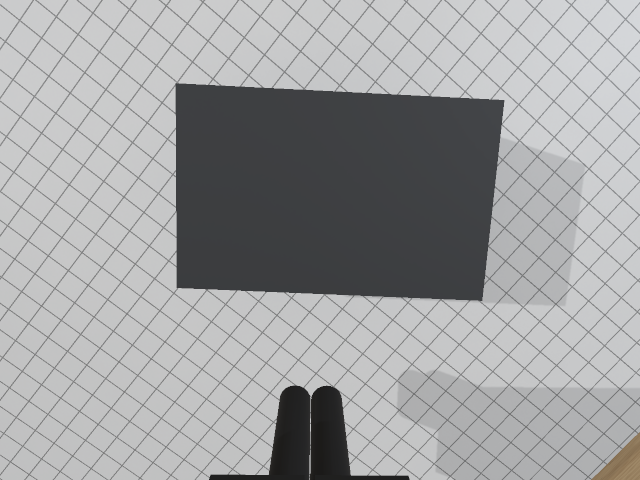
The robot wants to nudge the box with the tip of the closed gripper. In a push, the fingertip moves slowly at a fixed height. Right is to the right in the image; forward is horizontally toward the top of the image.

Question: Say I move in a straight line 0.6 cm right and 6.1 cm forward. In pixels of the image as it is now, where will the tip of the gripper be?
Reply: [333, 213]

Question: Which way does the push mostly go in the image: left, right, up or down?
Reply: up

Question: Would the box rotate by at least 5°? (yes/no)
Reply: no
